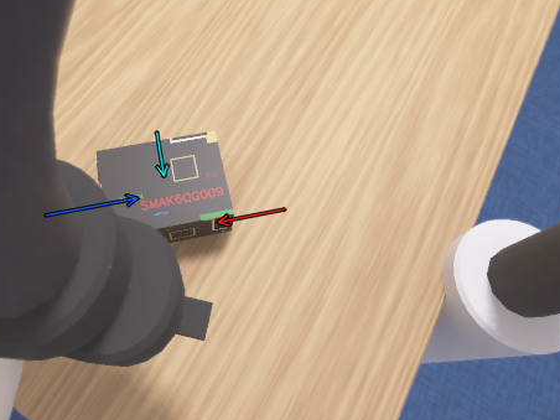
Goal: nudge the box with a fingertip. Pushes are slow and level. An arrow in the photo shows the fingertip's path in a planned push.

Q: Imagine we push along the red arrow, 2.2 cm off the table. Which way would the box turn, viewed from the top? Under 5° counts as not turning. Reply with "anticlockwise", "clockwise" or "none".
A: clockwise

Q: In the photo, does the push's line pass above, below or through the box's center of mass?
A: Below it

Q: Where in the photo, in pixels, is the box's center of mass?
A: (165, 191)

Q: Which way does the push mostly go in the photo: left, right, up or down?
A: left
